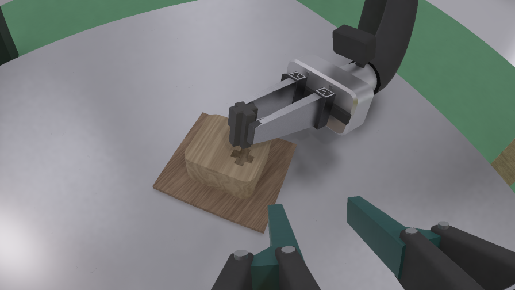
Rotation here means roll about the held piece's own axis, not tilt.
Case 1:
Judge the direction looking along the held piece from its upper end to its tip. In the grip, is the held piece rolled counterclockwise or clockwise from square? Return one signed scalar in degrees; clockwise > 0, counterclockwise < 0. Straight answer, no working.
9
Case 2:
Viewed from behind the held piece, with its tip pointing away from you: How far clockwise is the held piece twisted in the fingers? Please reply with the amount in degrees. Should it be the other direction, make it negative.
9
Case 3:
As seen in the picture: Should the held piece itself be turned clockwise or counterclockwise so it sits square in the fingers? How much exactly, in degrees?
counterclockwise, 9°
